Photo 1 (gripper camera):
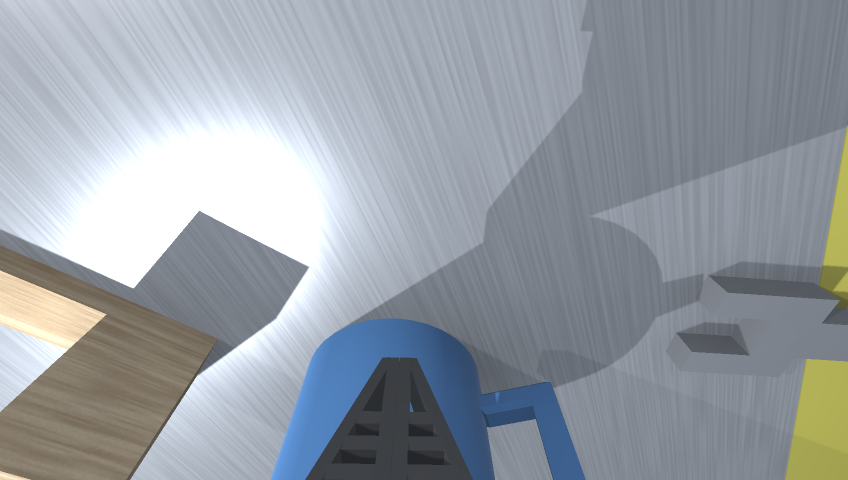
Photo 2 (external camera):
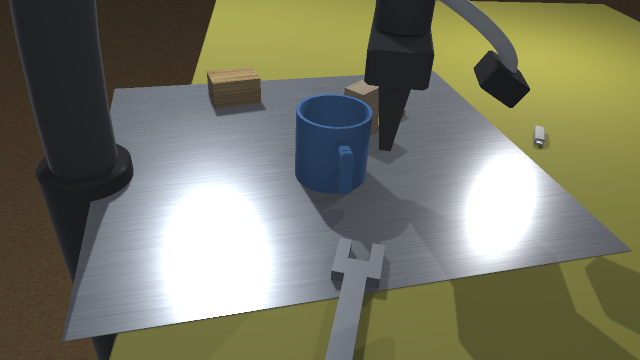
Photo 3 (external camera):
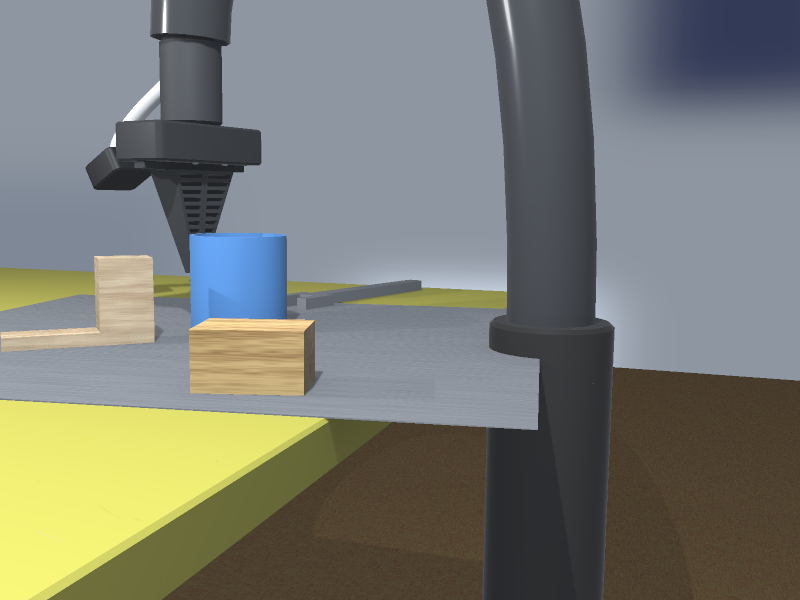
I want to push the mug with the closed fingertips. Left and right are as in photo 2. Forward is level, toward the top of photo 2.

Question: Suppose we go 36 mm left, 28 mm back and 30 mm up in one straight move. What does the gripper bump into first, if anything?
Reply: The mug
